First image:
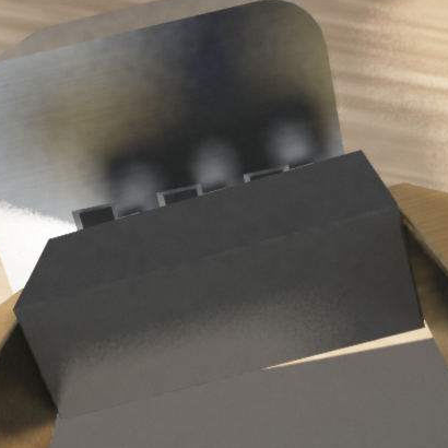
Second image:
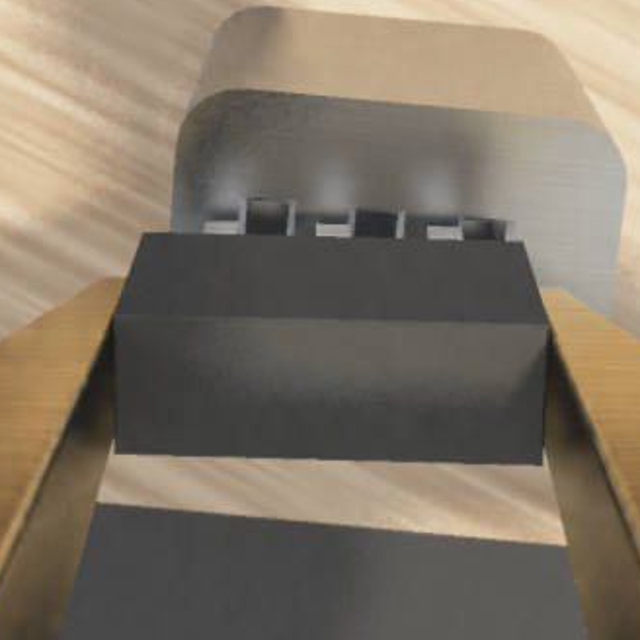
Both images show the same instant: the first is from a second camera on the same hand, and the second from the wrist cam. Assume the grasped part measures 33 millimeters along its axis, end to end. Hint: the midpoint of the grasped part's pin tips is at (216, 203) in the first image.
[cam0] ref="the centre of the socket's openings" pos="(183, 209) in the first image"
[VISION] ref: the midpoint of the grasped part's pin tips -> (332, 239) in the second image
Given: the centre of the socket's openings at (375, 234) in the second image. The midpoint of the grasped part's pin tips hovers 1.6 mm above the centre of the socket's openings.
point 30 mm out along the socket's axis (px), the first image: (174, 311)
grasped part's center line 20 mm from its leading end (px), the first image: (217, 264)
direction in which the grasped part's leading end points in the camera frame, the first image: [0.02, -0.37, 0.93]
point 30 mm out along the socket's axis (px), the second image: (382, 367)
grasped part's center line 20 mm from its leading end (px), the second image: (331, 323)
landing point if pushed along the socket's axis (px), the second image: (332, 234)
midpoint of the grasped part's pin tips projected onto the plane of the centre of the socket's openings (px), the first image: (215, 199)
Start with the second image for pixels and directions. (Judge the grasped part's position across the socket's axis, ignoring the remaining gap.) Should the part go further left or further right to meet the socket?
right
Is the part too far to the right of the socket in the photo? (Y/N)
N
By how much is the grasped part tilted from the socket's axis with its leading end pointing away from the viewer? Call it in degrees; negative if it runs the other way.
0
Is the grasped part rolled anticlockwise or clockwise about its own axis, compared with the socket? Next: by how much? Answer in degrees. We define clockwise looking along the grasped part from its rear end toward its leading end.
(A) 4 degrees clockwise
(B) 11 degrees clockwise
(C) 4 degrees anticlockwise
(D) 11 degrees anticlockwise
C
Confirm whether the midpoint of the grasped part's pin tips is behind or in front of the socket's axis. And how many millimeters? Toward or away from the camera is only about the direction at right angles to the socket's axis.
in front, 0.1 mm
